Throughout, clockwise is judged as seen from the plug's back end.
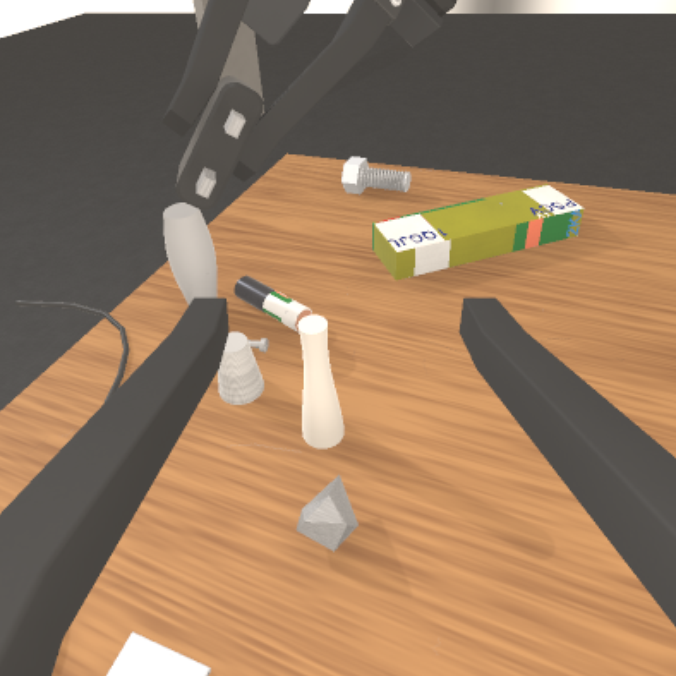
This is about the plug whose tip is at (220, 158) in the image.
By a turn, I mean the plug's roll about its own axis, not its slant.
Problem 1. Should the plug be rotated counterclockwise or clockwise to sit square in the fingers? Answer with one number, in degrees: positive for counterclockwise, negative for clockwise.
10
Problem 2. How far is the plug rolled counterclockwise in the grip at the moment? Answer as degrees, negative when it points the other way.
-10
